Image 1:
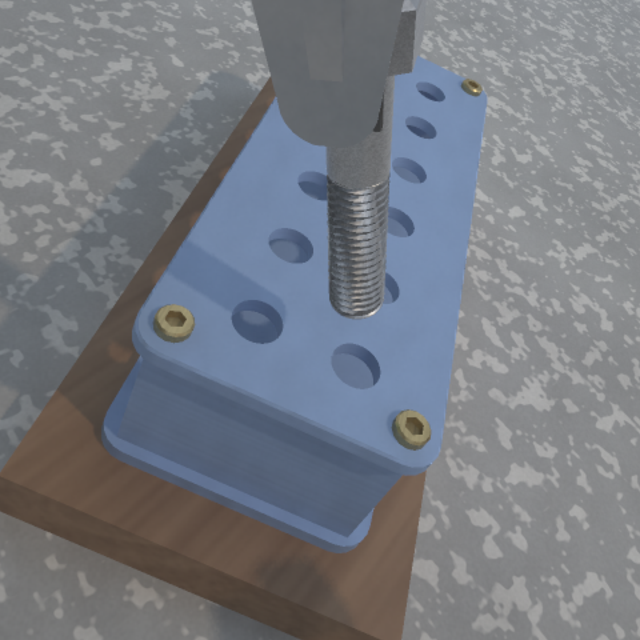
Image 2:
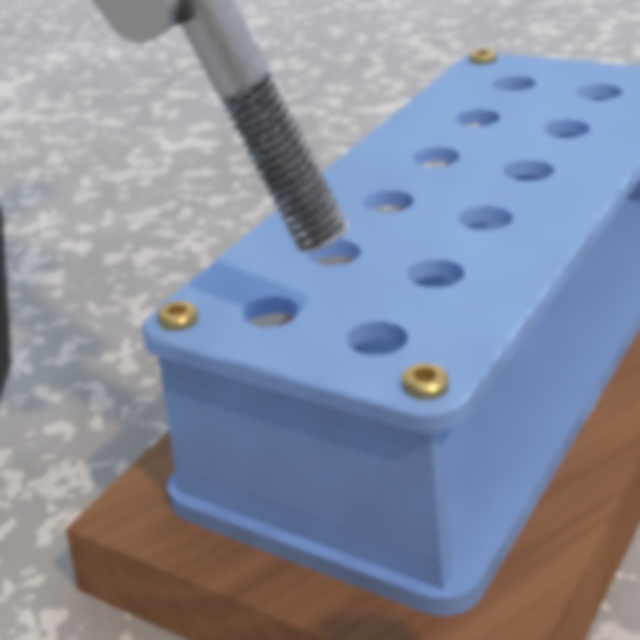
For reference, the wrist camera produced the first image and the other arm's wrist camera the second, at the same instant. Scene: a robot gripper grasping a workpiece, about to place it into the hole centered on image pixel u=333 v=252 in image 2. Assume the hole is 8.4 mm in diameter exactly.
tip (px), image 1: (356, 299)
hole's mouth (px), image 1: (291, 245)
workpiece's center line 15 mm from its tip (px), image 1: (357, 222)
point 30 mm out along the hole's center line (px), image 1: (353, 115)
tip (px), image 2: (323, 237)
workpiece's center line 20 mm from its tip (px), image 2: (256, 108)
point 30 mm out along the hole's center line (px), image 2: (315, 72)
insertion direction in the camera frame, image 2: [0.13, 0.94, 0.31]
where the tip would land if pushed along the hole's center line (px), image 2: (333, 334)
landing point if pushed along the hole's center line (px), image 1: (320, 358)
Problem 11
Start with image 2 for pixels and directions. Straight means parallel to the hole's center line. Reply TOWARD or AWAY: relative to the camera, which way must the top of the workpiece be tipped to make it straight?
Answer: TOWARD
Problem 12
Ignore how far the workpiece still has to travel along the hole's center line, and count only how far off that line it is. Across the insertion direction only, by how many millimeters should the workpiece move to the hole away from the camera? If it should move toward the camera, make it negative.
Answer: +24 mm
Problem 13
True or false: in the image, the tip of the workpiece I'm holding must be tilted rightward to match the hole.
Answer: False
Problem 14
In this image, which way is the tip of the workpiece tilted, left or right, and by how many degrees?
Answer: Right, 20.4 degrees
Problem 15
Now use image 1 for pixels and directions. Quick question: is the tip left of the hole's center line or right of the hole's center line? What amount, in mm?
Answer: 13 mm right
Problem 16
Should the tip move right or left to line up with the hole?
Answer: left
